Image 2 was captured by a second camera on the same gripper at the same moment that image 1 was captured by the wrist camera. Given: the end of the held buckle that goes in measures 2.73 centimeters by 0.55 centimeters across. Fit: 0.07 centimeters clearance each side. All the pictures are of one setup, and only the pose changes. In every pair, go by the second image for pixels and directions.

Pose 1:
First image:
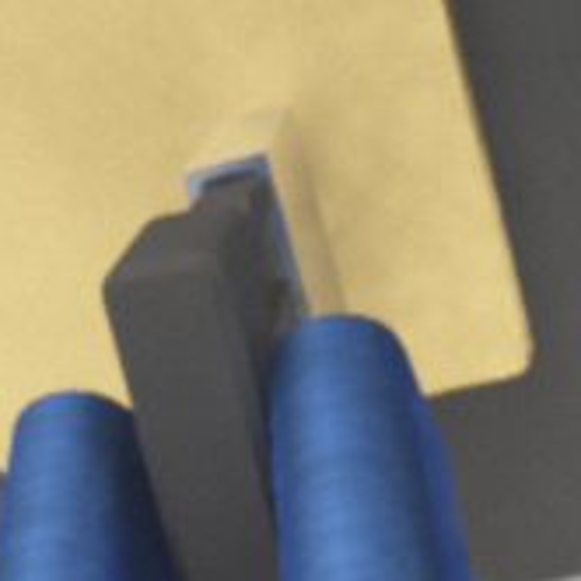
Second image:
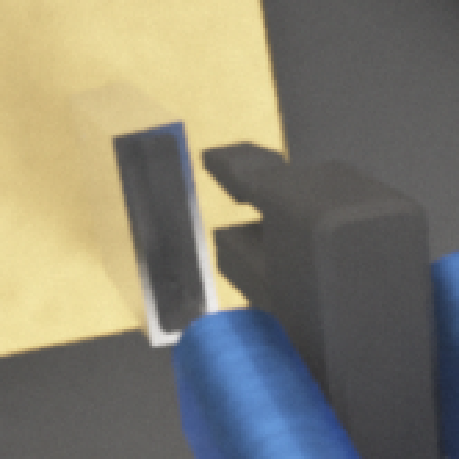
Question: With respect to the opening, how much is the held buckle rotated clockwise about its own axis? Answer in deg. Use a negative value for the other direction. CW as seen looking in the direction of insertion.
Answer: 2
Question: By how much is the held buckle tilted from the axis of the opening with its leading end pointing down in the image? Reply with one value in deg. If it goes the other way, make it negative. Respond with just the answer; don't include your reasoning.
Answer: 0

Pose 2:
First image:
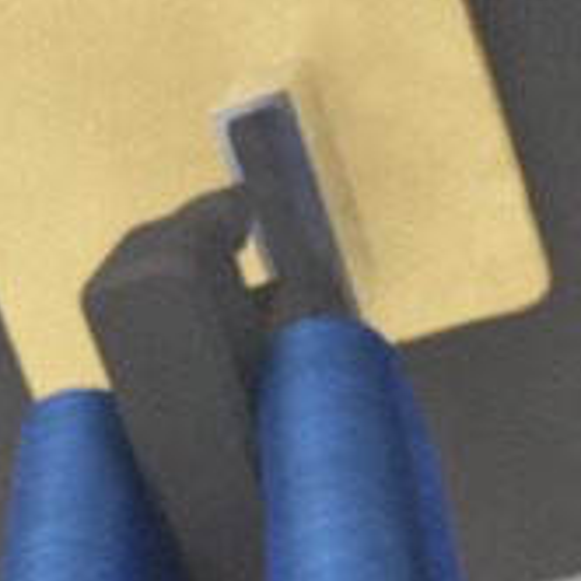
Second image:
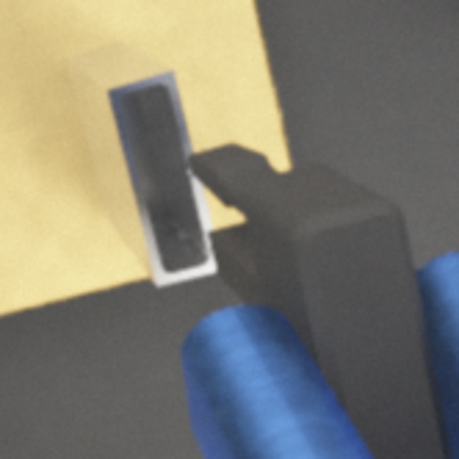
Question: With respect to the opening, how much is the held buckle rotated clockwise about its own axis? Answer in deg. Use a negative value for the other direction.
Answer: 0
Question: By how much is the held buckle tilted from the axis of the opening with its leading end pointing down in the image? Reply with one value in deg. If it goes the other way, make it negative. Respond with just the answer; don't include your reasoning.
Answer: 0

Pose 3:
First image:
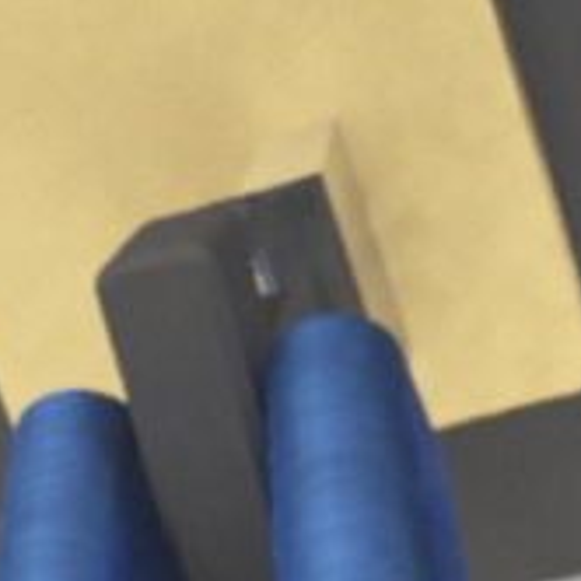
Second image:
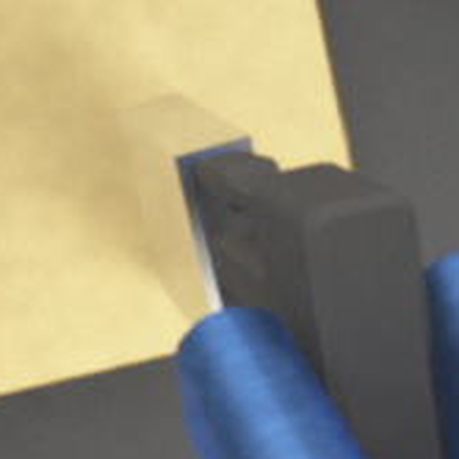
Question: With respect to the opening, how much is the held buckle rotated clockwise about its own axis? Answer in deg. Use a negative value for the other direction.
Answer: 4
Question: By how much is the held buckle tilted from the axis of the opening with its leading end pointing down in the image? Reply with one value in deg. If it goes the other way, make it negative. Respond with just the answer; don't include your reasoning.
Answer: 2

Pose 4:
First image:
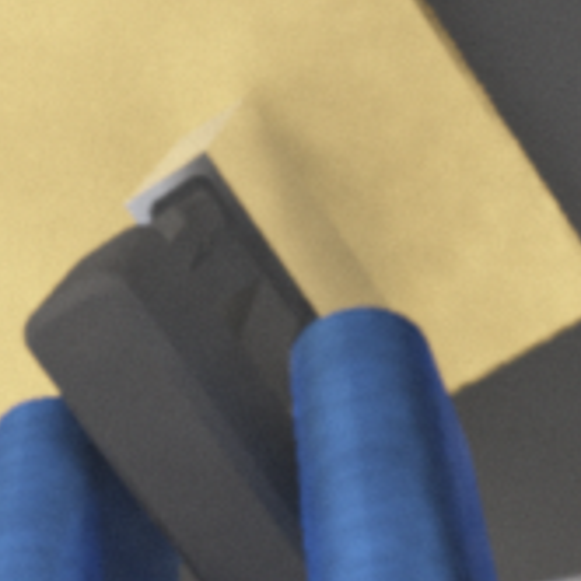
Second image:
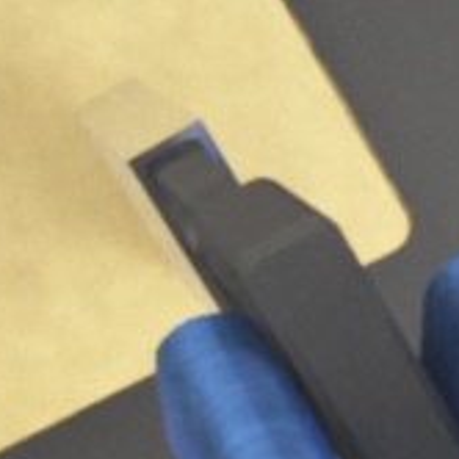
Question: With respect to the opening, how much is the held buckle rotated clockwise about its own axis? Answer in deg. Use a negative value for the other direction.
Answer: 0
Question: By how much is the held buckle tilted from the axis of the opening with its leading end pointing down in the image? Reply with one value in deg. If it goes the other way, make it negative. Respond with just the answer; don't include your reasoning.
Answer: 0
